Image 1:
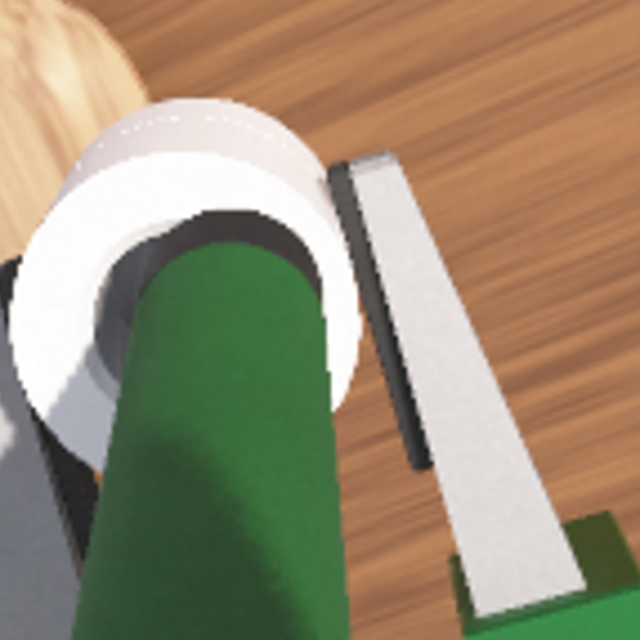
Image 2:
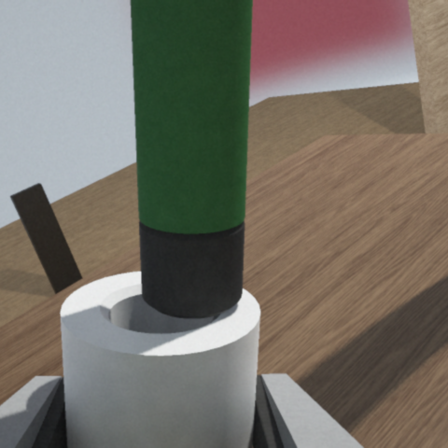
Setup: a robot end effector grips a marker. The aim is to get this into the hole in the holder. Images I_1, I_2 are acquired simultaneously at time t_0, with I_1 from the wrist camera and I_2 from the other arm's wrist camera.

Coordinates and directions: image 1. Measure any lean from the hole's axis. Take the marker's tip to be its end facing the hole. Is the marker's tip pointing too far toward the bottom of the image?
No
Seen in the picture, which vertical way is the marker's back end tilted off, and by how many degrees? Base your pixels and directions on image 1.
Down, 4.3°
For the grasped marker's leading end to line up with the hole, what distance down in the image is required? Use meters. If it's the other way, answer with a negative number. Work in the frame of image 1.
0.0029
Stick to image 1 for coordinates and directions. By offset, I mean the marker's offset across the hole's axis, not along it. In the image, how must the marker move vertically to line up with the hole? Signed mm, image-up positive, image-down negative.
-2.9 mm
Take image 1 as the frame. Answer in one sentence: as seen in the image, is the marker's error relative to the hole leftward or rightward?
Its error is rightward.
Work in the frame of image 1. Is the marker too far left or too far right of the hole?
right
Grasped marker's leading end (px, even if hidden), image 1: [231, 293]
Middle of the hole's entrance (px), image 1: [185, 325]
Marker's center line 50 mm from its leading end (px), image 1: [220, 500]
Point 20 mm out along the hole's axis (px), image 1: [176, 379]
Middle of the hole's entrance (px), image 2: [161, 305]
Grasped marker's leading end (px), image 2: [192, 296]
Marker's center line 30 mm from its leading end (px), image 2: [191, 95]
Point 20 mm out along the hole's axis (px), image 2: [162, 172]
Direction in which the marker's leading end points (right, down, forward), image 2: [0.00, 0.94, 0.33]
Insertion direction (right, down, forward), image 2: [-0.02, 0.96, 0.26]
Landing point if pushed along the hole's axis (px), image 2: [191, 300]
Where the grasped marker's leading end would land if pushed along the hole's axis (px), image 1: [232, 292]
